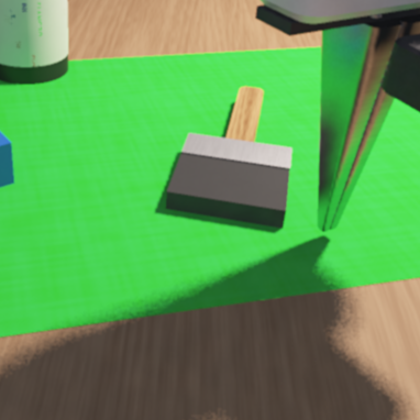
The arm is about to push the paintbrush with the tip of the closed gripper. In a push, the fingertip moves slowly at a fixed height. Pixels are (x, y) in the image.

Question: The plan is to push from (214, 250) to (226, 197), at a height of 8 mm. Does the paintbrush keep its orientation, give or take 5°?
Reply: Yes

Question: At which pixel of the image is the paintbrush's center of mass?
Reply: (236, 156)

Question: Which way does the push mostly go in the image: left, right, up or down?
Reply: up
